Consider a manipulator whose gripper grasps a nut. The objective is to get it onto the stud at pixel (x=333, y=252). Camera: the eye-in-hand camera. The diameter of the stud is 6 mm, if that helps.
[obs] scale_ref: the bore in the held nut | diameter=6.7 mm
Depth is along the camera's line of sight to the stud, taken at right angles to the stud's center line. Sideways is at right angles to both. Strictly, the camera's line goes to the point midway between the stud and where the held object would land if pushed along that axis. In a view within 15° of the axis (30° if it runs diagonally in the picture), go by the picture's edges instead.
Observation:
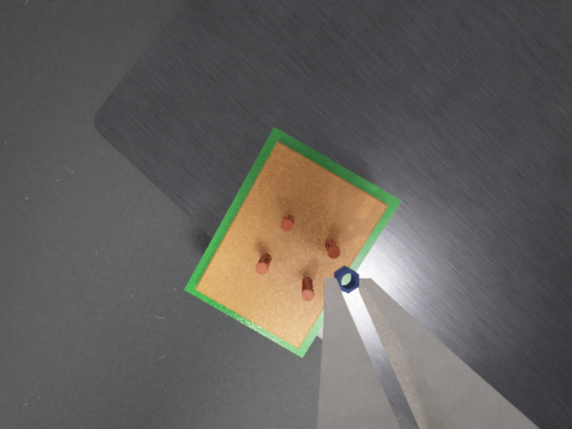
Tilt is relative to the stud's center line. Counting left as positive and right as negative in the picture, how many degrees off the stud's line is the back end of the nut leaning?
-14°

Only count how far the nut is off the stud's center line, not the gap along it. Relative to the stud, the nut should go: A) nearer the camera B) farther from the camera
A

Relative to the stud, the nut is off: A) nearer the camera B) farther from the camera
B

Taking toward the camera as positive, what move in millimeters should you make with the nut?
9 mm
